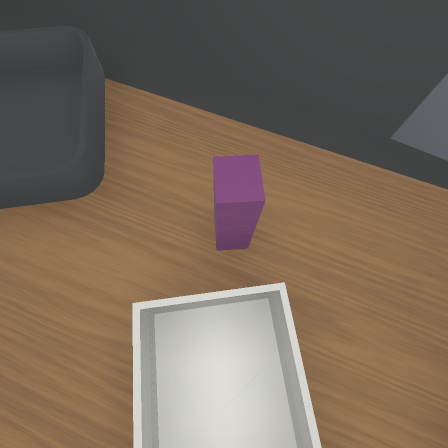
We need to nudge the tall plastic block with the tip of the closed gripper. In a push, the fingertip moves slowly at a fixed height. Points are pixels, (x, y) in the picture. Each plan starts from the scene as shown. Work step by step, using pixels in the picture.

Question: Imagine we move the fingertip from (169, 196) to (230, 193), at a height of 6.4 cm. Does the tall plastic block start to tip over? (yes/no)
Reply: Center of mass: (233, 211)
The push is 6.4 cm up, and the edge of the base is 1.2 cm past the center of mass.
Tipping takes table friction over about 0.2, and most tables have more.
Answer: yes

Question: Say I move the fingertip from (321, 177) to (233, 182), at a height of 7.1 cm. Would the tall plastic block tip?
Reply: Center of mass: (233, 211)
The push is 7.1 cm up, and the edge of the base is 1.3 cm past the center of mass.
Tipping takes table friction over about 0.2, and most tables have more.
Answer: Yes
